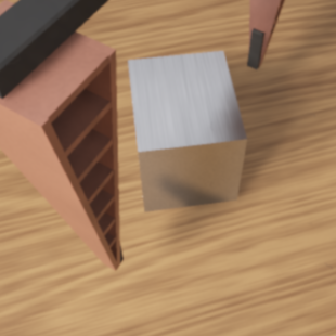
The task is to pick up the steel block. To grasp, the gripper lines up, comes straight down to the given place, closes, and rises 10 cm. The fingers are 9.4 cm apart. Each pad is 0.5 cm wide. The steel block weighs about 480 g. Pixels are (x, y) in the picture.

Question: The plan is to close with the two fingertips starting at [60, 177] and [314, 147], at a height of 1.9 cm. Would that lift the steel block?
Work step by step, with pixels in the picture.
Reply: Way in: clear.
The fingers overlap it by 2.1 cm from their tips.
Width at the pads: 3.5 cm
Once gripped, the pads press on it head-on.
Weight: about 480 g
Center of mass: [183, 131], 1.3 cm horizontally from the middle of where it's gripped
The pads can hold that.
Answer: Yes.
